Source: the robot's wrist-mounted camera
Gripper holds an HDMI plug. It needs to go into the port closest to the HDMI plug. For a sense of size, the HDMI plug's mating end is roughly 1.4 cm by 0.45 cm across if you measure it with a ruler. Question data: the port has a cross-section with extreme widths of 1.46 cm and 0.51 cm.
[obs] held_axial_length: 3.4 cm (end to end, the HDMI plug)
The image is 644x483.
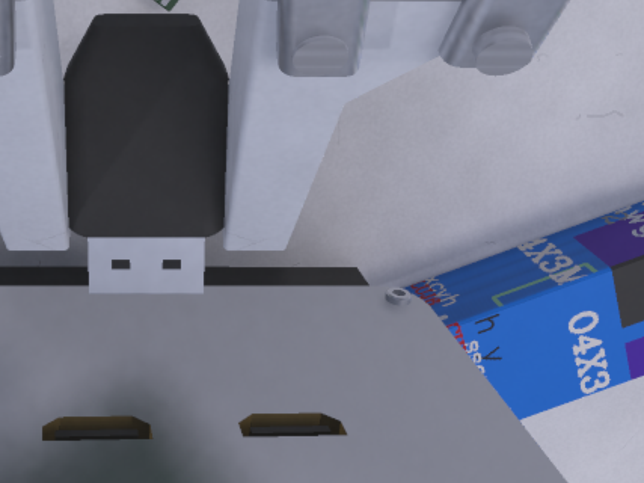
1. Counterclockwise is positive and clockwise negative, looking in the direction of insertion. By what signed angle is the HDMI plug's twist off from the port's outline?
-6°
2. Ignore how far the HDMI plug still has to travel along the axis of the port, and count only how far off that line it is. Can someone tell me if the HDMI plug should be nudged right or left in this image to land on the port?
It should be nudged left.
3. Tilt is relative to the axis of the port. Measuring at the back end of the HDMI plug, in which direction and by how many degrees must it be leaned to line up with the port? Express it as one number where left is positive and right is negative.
-3°
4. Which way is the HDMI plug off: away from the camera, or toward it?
toward
